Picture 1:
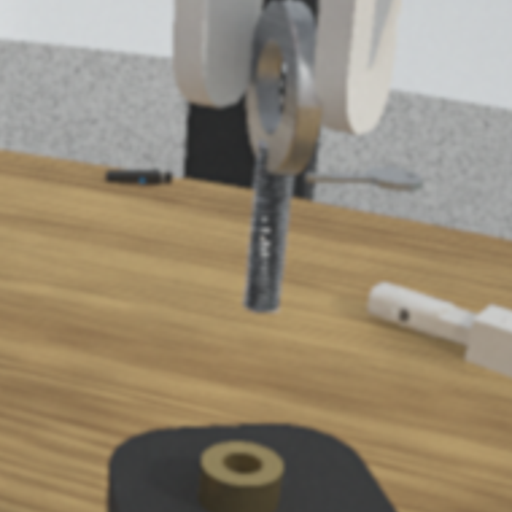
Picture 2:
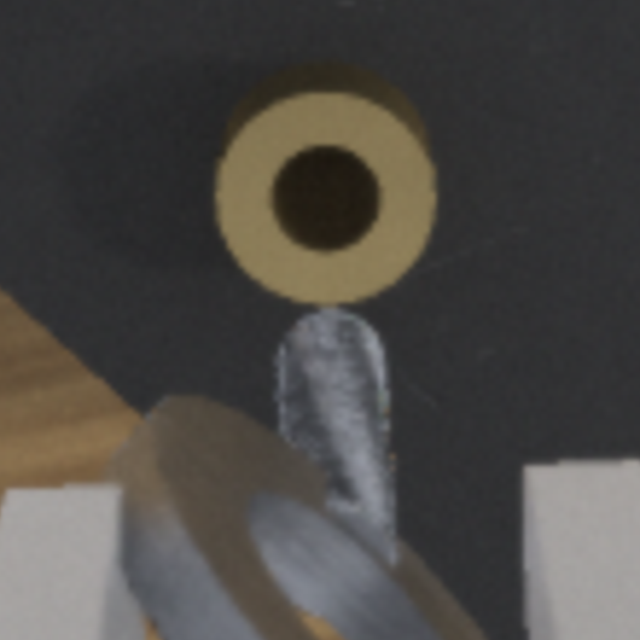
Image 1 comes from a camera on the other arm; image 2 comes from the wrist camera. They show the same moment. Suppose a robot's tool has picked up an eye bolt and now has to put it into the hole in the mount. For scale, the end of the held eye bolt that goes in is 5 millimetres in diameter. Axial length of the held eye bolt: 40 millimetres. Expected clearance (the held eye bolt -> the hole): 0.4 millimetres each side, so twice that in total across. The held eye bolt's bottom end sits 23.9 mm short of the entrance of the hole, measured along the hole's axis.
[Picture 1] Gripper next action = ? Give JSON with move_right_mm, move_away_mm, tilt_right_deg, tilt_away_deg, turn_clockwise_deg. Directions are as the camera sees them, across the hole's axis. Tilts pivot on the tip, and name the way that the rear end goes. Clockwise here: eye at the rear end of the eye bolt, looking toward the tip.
{"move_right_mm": -0.1, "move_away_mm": 0.0, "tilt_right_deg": 0, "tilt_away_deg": 0, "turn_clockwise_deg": 0}
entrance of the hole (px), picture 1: (242, 463)
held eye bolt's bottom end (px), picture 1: (261, 307)
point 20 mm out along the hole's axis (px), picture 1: (257, 334)
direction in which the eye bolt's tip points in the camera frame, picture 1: [-0.04, 0.91, 0.41]
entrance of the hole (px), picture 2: (325, 198)
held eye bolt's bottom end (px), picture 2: (331, 360)
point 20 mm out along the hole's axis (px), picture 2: (328, 330)
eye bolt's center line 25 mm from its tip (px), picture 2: (334, 594)
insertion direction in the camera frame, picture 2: [0.02, -0.12, 0.99]
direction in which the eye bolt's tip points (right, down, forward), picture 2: [0.03, -0.12, 0.99]
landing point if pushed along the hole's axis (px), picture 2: (327, 198)
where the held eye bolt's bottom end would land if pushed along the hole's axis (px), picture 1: (243, 463)
